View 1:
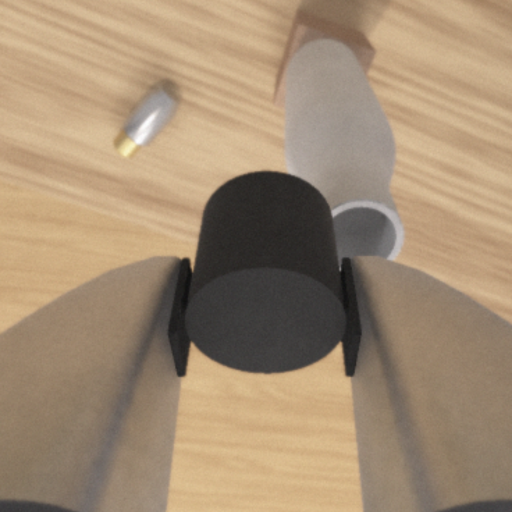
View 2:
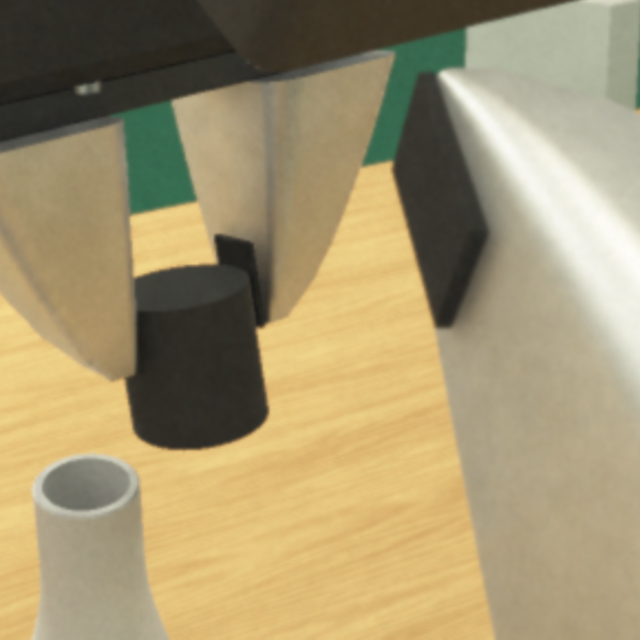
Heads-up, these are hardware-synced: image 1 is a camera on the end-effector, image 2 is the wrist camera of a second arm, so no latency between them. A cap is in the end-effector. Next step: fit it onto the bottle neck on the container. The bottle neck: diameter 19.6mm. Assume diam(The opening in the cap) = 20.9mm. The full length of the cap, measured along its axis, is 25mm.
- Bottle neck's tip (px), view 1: [358, 240]
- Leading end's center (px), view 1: [267, 226]
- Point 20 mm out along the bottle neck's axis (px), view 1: [370, 295]
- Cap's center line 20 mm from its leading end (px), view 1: [266, 303]
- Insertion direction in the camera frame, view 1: [0.02, -0.57, 0.82]
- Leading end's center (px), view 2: [200, 419]
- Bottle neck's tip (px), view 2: [86, 483]
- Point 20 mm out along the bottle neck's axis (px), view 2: [77, 384]
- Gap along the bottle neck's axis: 10.9 mm
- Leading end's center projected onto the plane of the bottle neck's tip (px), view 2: [203, 472]
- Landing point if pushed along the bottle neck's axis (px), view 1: [269, 200]

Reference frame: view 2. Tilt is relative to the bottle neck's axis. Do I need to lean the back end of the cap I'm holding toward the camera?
Yes.

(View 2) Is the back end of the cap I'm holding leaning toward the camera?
No.

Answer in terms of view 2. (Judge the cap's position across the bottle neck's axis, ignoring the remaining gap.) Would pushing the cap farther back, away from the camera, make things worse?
Yes

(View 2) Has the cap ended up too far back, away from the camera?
Yes
